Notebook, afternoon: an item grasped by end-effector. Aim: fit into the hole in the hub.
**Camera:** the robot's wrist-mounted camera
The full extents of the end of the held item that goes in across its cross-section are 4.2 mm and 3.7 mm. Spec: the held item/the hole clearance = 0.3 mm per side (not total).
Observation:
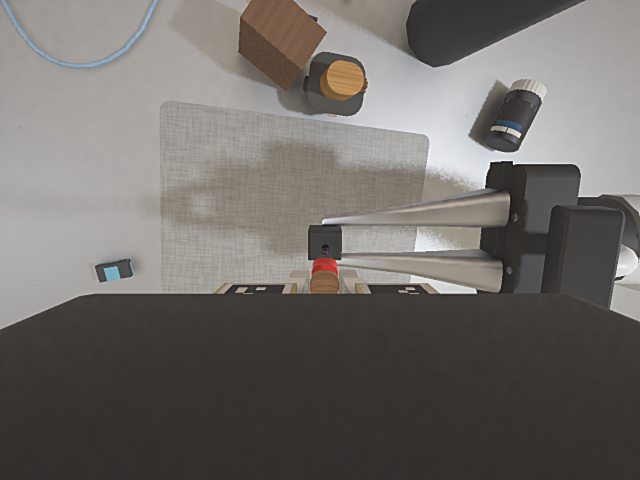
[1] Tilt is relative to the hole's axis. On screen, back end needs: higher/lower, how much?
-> Higher, 4°
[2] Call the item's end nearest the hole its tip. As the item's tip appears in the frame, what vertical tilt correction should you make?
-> Tip tilted down
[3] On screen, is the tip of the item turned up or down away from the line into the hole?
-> up
